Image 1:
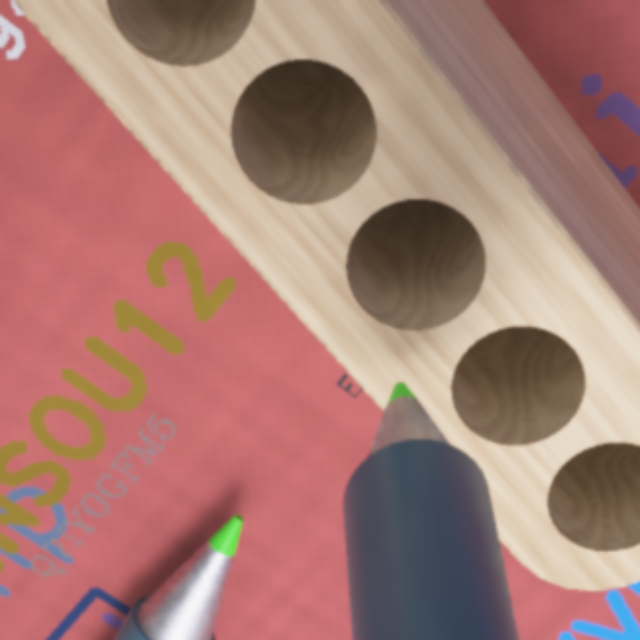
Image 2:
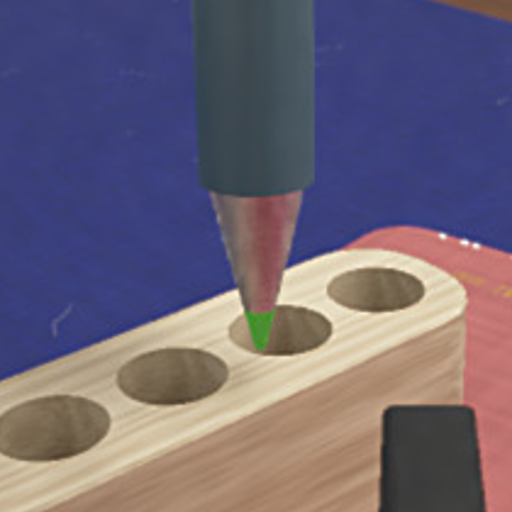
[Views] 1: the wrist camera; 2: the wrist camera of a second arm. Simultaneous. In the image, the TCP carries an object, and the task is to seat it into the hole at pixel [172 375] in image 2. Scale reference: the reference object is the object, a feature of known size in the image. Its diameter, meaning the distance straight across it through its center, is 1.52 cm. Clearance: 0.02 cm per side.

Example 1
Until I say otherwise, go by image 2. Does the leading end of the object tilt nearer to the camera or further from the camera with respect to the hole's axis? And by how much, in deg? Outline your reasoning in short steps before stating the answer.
Leading end at [260, 347]
30 mm back along its center line: [255, 136]
If it were straight, that would be at [253, 142]
The difference has a component of 6.0 px further from the camera
At about 2.8 px/mm, that's 6.0 / 2.8 = 2.1 mm
Its rear end leans asin(2.1 / 30) = 4° that way, so its leading end points nearer to the camera
Answer: nearer, 4°
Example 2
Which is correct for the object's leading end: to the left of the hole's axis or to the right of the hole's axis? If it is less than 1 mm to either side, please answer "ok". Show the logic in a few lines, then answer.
Leading end at [260, 347], hole at [172, 375]
Gap along the axis ≈ 5.0 mm
Pushed straight in, it lands at [261, 378]
Its miss has a component of 88.4 px to the right
Scale that way ≈ 7.22 px/mm
Offset = 88.4 / 7.22 = 12.2 mm
Answer: right
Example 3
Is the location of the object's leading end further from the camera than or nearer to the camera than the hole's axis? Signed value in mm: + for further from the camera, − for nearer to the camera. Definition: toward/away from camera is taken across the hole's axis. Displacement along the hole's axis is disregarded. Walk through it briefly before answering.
Image 2: leading end at [260, 347], hole at [172, 375]
Image 1: leading end at [400, 387], hole at [415, 266]
Let g be the gap along the axis, d the offset away from image 2's camera, and s the offset to the right in image 2
s ≈ 12.2 mm
In image 2 it looks 2.9 mm out along the axis: 0.86 g + 0.51 d - 0.02 s = 2.9
In image 1 it looks -1.8 mm across the axis (right is positive): 1.0 d + 0.04 s = -1.8
Solving: g = 5.0 mm, d = -2.3 mm
Answer: -2.3
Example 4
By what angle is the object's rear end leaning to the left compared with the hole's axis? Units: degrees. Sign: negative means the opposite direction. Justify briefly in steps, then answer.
Leading end at [260, 347]
30 mm back along its center line: [255, 136]
If it were straight, that would be at [253, 142]
The difference has a component of 2.9 px to the right
At about 7.8 px/mm, that's 2.9 / 7.8 = 0.4 mm
Its rear end leans asin(0.4 / 30) = 1° that way, so its leading end points to the left
Answer: -1
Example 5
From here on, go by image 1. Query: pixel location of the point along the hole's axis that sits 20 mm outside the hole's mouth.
[416, 349]
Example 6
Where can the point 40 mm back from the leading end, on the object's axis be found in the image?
[428, 592]
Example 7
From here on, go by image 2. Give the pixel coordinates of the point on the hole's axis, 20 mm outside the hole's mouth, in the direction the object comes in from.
[164, 246]
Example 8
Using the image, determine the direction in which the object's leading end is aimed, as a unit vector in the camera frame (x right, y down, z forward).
[0.00, 0.94, 0.35]
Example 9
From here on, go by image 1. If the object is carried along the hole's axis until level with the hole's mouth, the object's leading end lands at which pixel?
[400, 366]
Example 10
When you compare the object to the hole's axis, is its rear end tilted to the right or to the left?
right
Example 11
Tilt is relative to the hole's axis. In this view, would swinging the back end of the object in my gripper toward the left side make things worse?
No
